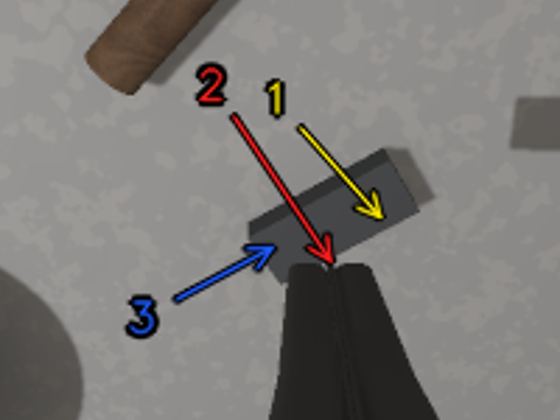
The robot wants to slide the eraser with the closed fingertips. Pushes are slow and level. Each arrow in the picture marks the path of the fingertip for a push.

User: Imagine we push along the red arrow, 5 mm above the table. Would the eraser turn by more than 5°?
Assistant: Yes.
